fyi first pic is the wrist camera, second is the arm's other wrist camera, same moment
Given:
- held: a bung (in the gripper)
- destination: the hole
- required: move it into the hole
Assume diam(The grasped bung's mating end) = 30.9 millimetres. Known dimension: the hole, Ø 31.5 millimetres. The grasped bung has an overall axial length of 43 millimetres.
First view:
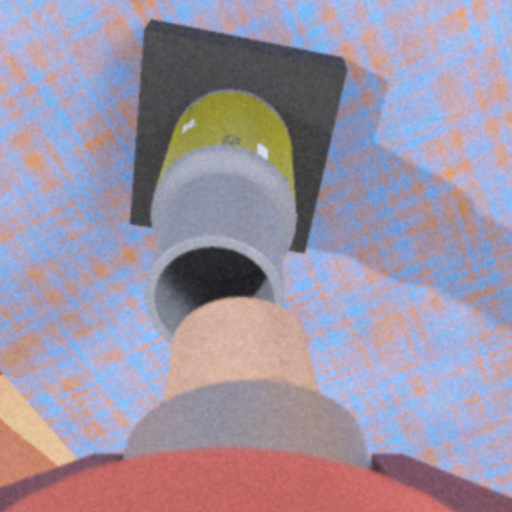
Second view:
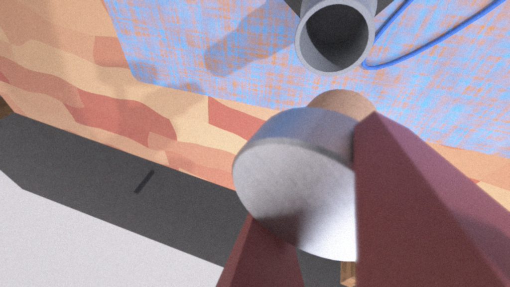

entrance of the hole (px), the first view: (214, 301)
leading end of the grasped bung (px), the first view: (239, 348)
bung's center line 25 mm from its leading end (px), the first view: (245, 445)
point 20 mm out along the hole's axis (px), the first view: (209, 343)
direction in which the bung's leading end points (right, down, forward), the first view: [-0.06, -0.76, 0.64]
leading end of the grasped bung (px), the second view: (339, 122)
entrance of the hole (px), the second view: (332, 41)
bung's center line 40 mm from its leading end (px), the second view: (303, 199)
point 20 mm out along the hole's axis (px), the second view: (329, 58)
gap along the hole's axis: 43.7 mm
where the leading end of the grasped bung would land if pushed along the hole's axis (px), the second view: (342, 70)
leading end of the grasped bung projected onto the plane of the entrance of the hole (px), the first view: (244, 252)
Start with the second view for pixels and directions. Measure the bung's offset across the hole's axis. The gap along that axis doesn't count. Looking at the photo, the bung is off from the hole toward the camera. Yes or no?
No
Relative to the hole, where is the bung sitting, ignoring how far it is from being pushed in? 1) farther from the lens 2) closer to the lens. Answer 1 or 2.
1
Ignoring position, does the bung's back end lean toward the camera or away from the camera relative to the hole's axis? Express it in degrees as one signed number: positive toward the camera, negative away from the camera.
4.7
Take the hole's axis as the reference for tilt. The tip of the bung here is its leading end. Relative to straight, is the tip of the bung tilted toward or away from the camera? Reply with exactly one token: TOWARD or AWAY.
AWAY
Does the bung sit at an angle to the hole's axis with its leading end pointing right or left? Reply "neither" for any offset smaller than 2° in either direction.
right
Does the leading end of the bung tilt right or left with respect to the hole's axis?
right
